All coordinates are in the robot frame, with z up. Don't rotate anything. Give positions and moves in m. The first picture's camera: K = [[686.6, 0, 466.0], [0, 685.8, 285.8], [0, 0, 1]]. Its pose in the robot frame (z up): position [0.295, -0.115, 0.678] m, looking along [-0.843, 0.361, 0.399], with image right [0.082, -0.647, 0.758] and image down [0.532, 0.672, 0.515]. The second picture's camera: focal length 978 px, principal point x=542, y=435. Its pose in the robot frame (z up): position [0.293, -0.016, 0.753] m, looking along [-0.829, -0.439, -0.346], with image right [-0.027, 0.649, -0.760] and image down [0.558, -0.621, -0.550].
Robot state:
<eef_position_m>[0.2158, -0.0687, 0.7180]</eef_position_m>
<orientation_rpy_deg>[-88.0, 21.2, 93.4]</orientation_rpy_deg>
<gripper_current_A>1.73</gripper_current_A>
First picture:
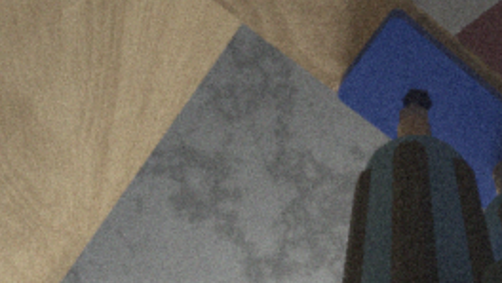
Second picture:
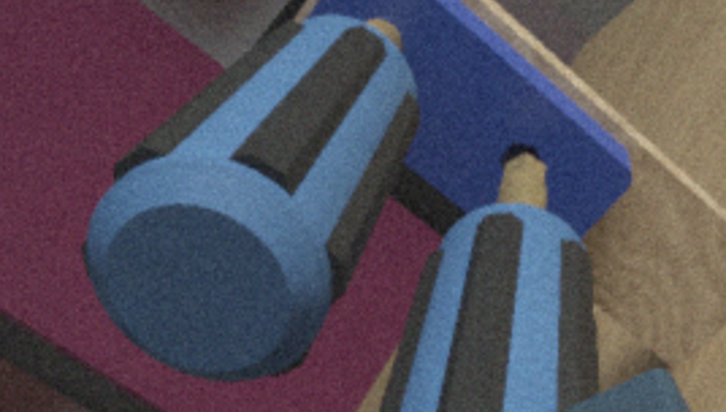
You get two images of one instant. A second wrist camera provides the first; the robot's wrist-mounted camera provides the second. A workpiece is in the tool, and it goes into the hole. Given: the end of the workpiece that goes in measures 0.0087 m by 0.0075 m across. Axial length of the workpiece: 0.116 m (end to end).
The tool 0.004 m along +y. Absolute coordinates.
[0.2158, -0.0647, 0.7180]
